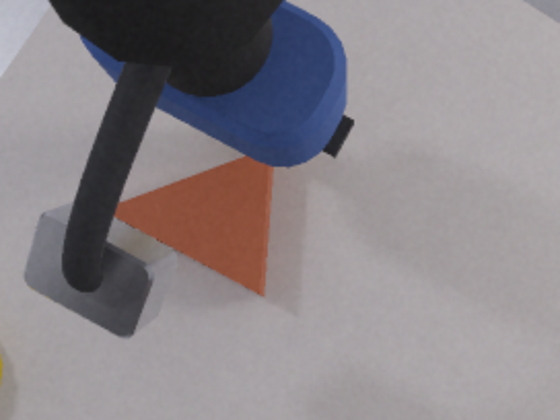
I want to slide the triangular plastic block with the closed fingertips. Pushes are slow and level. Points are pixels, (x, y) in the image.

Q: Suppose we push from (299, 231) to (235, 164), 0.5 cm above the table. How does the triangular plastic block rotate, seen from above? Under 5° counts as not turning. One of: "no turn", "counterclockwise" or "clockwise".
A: counterclockwise
